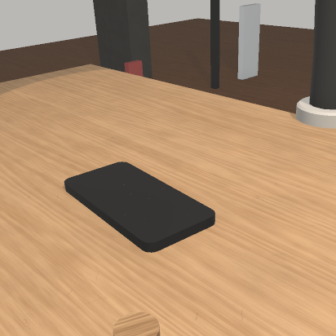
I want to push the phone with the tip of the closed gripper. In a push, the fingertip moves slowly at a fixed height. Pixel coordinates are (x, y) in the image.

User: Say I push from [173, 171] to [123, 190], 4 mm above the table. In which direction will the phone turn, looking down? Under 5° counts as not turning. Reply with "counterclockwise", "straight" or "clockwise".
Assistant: counterclockwise
